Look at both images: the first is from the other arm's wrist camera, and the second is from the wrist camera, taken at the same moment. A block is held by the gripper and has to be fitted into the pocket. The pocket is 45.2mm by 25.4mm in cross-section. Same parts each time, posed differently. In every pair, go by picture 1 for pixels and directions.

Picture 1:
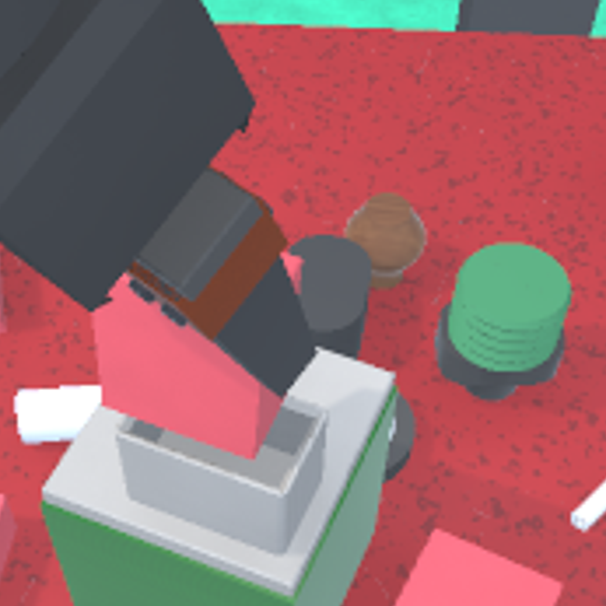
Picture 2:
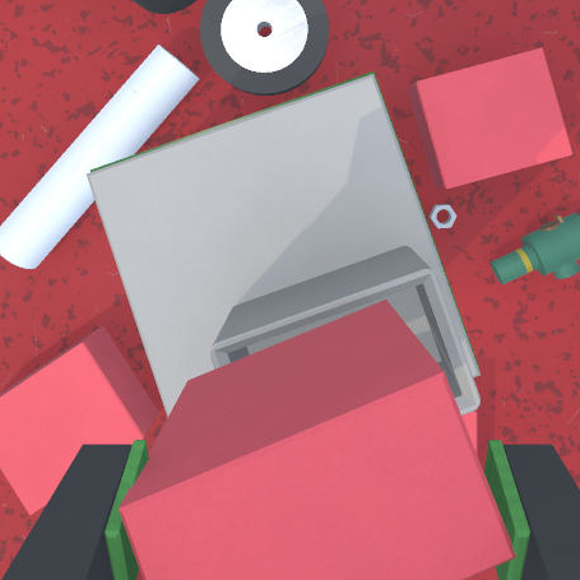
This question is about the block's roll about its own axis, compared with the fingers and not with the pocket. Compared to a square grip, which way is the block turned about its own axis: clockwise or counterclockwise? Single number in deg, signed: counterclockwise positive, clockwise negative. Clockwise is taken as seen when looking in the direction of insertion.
21

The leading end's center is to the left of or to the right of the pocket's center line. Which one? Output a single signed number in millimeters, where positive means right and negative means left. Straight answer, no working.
-7

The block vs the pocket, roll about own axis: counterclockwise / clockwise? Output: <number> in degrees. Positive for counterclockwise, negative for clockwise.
2

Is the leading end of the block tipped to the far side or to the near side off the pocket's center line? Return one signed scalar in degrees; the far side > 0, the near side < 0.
-1

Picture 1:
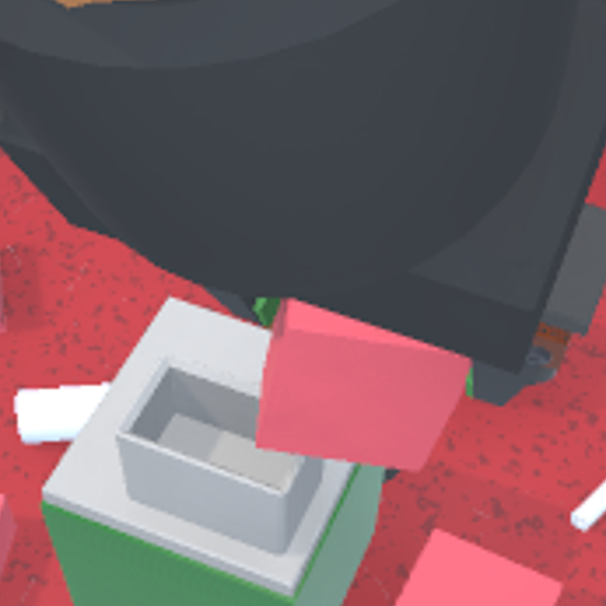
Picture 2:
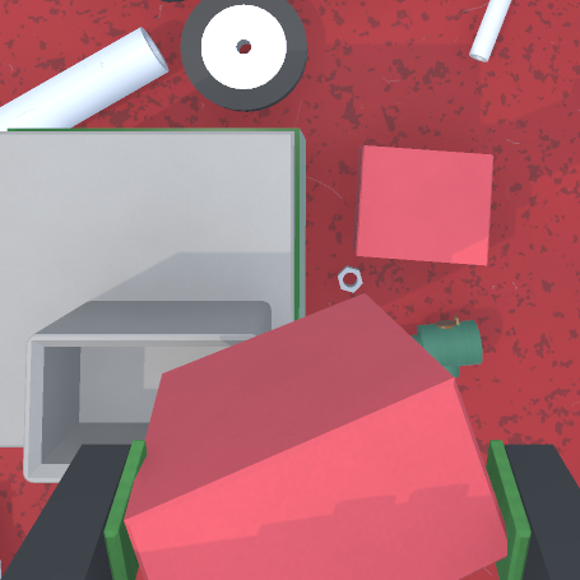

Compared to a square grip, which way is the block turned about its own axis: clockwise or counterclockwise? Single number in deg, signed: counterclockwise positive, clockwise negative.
19

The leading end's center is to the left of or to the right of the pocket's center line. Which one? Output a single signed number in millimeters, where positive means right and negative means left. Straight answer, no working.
32

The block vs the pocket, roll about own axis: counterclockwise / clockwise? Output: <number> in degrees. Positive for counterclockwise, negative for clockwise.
19

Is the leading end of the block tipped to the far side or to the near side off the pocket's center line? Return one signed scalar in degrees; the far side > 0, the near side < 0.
4
